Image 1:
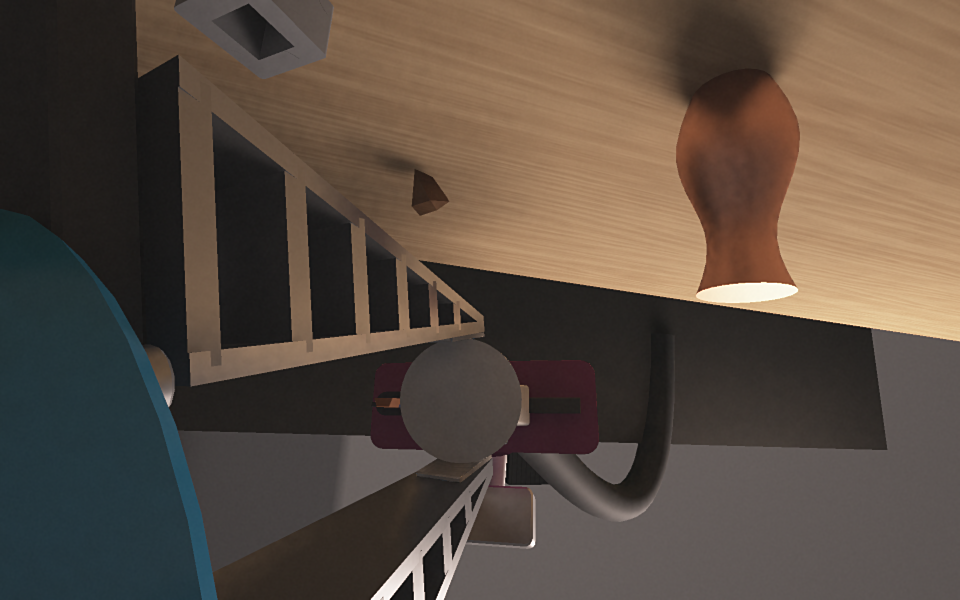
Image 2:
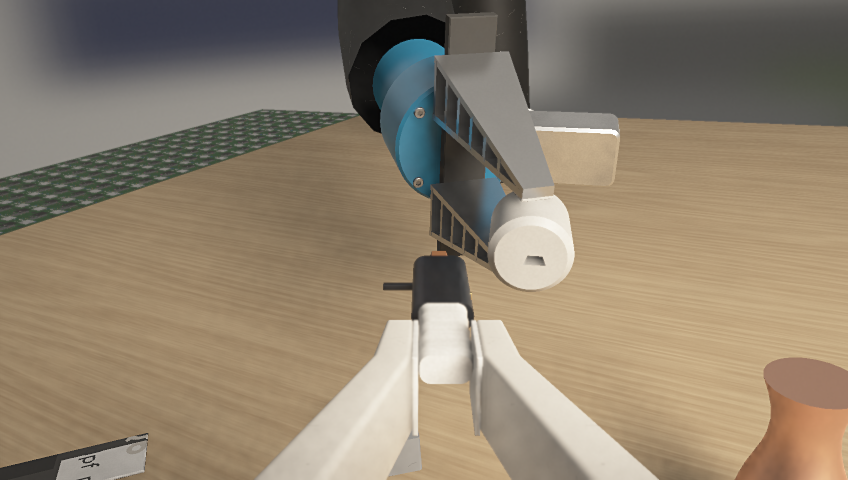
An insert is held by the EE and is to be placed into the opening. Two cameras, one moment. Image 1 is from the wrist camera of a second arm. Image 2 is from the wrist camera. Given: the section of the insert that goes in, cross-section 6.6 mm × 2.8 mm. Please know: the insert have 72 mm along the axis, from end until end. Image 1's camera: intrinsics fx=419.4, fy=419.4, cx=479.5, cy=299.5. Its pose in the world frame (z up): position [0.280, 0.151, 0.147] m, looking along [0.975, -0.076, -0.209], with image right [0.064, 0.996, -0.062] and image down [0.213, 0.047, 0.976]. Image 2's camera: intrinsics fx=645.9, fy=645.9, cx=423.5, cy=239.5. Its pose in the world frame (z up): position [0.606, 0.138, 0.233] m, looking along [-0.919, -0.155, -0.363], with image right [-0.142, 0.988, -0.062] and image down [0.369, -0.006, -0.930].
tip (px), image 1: (383, 402)
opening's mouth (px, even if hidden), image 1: (475, 387)
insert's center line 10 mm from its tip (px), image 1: (395, 403)
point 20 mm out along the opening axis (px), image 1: (480, 383)
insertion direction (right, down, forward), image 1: [-0.07, -0.14, -0.99]
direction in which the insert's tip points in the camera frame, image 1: [-0.21, -0.27, -0.94]
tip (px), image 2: (438, 255)
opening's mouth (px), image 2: (534, 260)
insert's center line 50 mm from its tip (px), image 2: (443, 323)
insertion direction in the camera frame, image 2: [0.14, -0.44, 0.89]
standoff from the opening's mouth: 9.7 mm
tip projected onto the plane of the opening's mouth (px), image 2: (442, 241)
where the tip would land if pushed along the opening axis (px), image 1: (373, 405)
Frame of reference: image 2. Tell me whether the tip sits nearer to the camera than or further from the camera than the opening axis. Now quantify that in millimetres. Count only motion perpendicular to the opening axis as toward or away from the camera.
nearer, 3.4 mm
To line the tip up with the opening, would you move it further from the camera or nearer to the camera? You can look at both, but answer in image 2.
further
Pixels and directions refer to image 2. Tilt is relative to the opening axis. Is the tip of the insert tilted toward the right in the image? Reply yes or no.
no
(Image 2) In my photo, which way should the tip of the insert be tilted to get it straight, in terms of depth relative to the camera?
Toward the camera
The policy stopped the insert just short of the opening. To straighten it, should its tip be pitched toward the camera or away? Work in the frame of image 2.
Its tip should be pitched toward the camera.
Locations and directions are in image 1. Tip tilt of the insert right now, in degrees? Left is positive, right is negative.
+7.9°
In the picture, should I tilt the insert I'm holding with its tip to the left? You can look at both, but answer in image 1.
No
